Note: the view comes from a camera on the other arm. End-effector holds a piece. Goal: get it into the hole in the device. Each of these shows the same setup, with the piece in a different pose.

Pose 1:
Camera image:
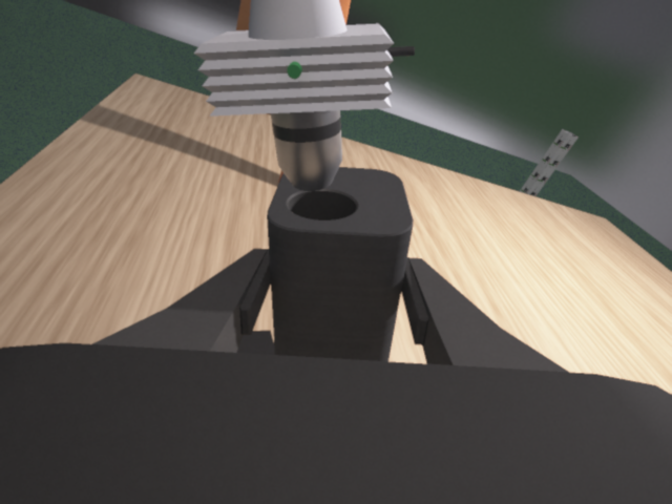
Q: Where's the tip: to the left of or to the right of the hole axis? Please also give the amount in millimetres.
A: 2.6 mm left
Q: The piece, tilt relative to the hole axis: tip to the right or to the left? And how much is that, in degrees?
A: 5.9° right
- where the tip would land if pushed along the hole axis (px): (312, 203)
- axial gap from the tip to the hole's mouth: 5.4 mm

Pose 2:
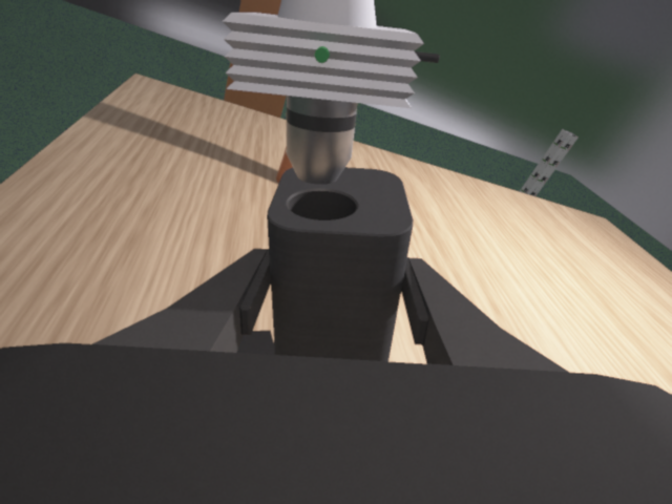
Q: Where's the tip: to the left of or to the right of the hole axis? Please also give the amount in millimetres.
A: 1.4 mm left
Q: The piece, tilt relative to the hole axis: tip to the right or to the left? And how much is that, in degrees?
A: 2.4° left
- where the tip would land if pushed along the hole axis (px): (316, 204)
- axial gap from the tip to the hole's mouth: 7.3 mm
